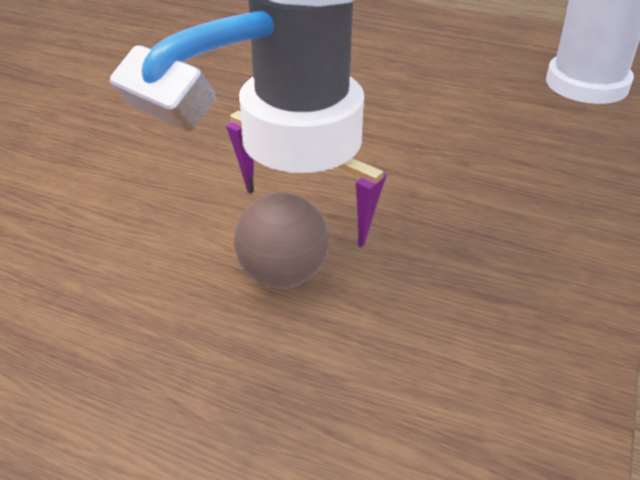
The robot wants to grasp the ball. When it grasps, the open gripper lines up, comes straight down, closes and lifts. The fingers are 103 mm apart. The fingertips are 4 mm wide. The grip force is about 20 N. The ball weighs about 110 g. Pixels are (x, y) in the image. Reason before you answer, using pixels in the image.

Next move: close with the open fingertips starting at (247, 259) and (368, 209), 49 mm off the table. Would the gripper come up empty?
Way in: clear.
The fingers overlap it by 16 mm from their tips.
They meet a corner or a slope.
That's too steep for friction to hold.
Answer: Yes.
